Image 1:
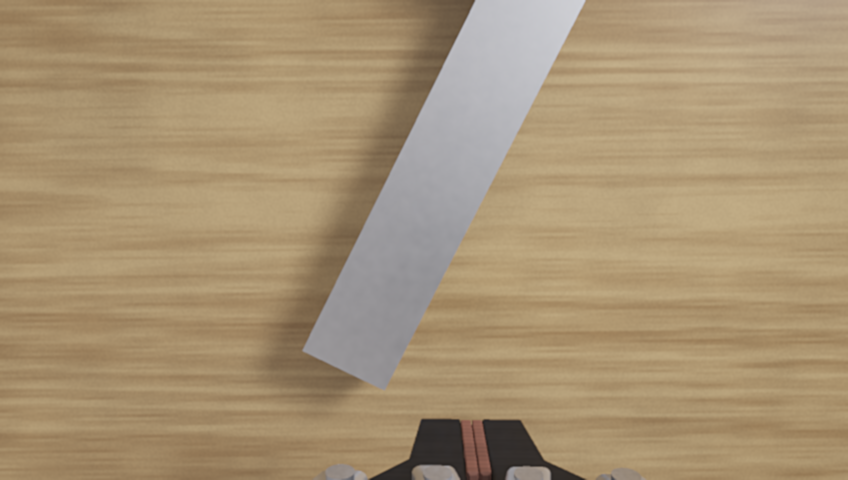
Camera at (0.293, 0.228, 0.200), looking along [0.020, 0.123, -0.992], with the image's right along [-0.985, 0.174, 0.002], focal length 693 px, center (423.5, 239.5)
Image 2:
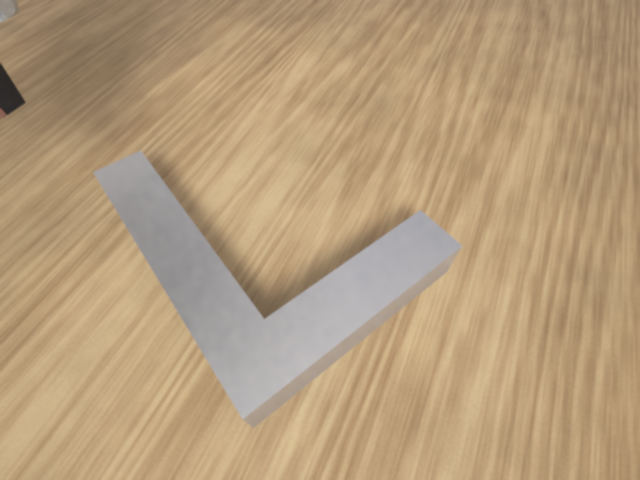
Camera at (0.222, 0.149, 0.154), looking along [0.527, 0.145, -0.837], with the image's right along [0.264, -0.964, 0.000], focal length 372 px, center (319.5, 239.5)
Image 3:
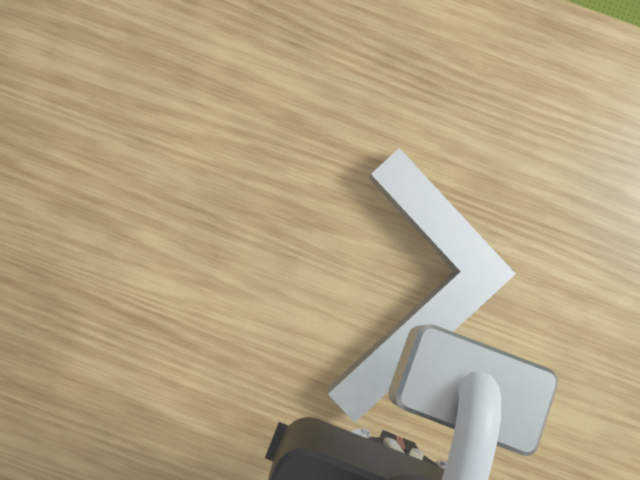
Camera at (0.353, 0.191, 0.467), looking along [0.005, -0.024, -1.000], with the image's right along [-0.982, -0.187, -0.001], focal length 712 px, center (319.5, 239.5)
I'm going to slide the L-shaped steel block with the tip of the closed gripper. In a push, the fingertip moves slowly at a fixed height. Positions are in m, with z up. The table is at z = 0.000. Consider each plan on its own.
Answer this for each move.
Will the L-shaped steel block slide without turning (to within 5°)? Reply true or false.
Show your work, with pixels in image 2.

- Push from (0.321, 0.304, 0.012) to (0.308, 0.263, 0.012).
Center of mass: (254, 277)
Path: (85, 169) to (141, 204)
Looking along the push, its line passes 0.001 m left of the center of mass.
That leaves almost no lever to turn it.
Answer: true

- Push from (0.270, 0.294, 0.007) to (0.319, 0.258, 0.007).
Center of mass: (254, 277)
Path: (41, 261) to (166, 197)
Looking along the push, its line passes 0.069 m left of the center of mass.
Pushing on the left turns it clockwise.
Answer: false
